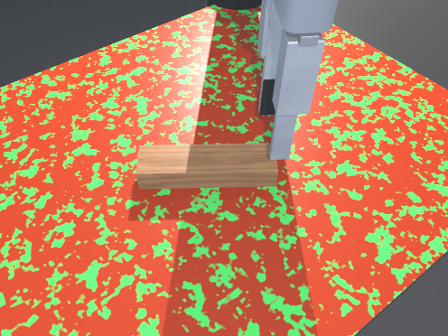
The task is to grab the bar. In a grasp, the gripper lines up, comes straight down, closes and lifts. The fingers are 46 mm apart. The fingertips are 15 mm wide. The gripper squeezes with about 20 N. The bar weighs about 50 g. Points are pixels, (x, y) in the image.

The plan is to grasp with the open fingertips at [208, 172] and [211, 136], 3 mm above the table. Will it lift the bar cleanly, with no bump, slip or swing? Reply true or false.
false
